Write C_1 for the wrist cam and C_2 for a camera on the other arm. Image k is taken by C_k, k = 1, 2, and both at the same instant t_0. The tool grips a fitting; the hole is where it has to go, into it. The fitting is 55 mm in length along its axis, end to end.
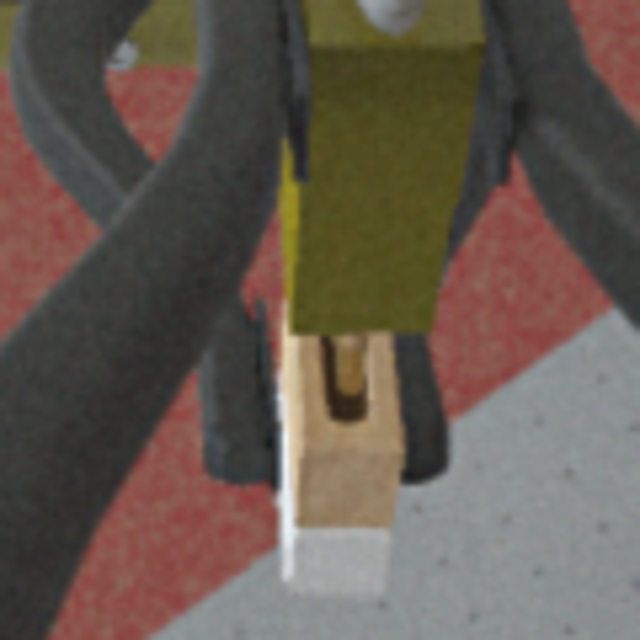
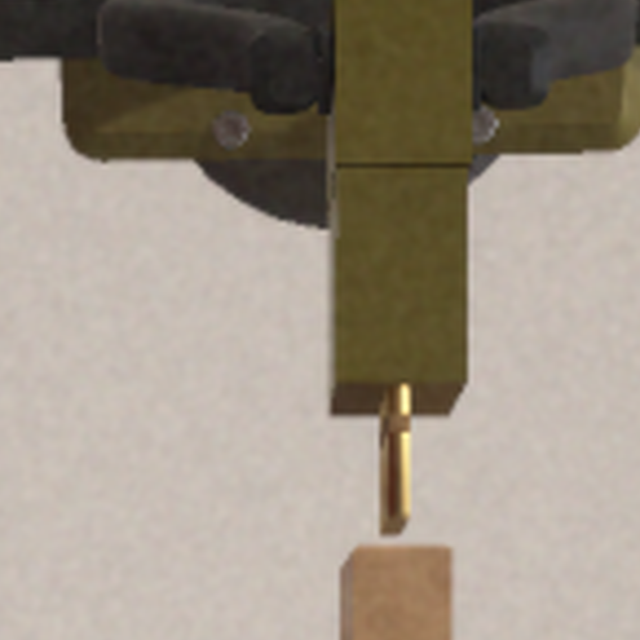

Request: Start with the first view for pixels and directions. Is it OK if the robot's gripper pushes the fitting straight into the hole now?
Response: No. Tilt the fitting's rear end 3 deg away from the camera, pivoting on its leading end. Then push it straight in.
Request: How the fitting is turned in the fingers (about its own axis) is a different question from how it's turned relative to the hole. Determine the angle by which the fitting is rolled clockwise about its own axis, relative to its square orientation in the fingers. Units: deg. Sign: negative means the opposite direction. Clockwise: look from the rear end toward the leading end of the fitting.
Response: -2
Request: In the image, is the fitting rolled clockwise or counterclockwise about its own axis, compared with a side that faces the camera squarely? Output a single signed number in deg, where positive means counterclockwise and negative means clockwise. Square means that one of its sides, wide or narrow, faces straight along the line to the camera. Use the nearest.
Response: 9
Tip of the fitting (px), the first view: (346, 340)
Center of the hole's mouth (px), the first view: (344, 358)
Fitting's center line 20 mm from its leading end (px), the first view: (362, 189)
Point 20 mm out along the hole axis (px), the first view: (361, 200)
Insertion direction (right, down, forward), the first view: [0.03, 0.68, 0.74]
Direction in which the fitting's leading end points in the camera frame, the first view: [0.04, 0.64, 0.77]
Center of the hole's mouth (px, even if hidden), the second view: (393, 554)
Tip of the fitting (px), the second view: (394, 527)
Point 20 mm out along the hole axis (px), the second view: (394, 314)
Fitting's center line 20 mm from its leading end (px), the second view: (395, 289)
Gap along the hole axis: 2.3 mm
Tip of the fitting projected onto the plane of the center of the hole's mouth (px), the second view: (394, 554)
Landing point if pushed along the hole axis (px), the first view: (344, 357)
